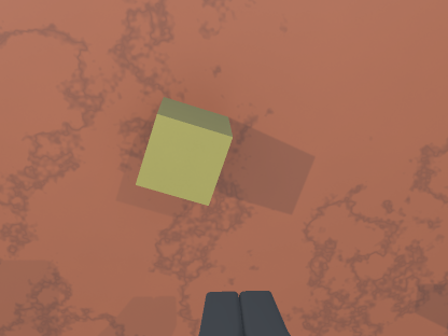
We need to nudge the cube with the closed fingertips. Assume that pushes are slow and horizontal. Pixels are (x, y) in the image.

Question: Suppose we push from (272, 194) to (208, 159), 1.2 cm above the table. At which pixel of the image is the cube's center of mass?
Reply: (184, 148)

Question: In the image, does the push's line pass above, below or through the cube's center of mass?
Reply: Through it

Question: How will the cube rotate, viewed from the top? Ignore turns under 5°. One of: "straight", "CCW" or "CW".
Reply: straight
